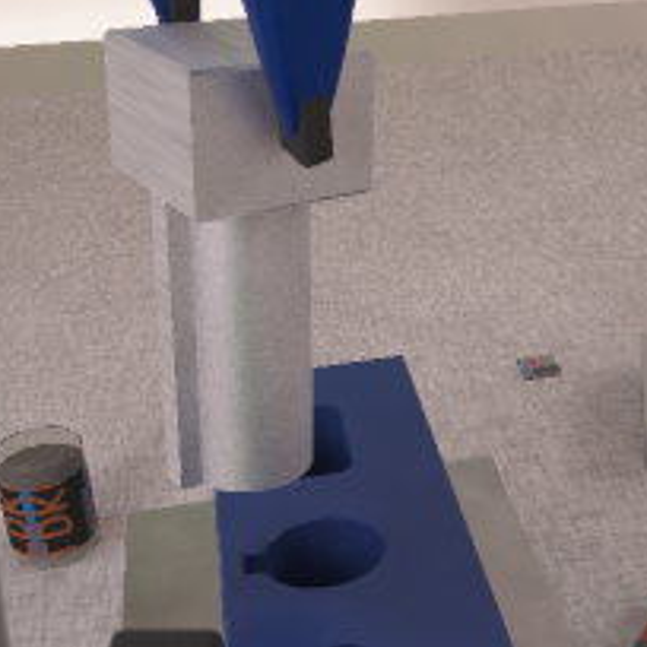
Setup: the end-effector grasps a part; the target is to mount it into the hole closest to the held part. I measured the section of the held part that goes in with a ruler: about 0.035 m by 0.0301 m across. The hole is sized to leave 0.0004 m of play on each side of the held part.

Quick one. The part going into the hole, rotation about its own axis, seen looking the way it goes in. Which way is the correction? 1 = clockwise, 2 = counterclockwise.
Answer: 1
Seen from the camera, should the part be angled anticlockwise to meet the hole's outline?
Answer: No
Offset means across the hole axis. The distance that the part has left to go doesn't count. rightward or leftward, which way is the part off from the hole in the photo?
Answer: leftward
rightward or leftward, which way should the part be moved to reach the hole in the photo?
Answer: rightward
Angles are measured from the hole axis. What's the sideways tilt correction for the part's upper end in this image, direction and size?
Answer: Left, 5°
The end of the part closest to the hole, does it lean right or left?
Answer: It leans left.
